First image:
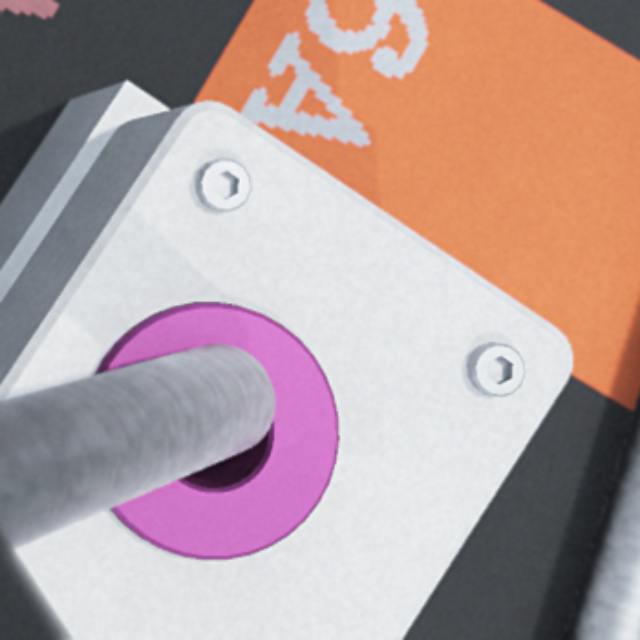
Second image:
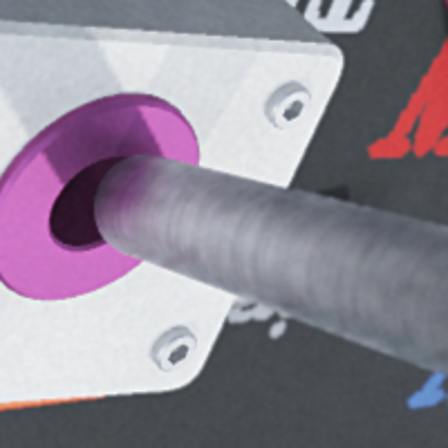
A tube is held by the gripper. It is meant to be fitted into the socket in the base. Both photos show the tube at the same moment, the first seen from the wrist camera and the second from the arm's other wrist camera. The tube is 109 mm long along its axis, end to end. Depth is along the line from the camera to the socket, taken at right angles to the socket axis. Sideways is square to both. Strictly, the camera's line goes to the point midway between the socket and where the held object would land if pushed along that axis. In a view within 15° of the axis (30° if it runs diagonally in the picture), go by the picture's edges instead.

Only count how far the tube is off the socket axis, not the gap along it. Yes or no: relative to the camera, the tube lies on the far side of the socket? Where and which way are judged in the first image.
No
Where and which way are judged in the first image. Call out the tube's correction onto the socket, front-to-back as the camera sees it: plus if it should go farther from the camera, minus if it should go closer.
+1 mm
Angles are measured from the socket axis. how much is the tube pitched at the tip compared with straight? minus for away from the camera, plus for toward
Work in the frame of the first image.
-32.2°
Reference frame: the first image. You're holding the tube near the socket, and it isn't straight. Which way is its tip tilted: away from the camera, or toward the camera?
away
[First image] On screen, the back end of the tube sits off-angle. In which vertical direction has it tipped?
Down
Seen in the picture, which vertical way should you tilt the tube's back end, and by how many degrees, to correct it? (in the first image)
Up, 13.3°
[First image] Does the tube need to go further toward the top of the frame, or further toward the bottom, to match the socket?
Further toward the bottom
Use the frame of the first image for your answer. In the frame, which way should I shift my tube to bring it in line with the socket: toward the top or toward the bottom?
bottom
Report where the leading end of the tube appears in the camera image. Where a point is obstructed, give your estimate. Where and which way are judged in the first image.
[220, 398]
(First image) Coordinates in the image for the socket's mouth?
[214, 431]
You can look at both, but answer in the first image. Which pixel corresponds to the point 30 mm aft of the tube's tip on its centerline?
[56, 455]
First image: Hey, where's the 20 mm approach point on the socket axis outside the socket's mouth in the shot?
[298, 465]
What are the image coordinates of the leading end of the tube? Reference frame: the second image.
[143, 205]
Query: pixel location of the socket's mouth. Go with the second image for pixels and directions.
[99, 204]
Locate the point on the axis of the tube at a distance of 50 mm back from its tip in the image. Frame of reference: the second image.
[405, 286]
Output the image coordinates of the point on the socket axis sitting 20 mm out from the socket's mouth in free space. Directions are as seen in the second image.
[233, 358]
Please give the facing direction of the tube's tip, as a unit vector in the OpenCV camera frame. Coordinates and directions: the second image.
[-0.45, 0.06, 0.89]
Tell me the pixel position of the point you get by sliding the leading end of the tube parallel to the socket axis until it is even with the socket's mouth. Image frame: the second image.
[127, 187]
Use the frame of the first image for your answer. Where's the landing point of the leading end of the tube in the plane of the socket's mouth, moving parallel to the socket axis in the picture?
[211, 395]
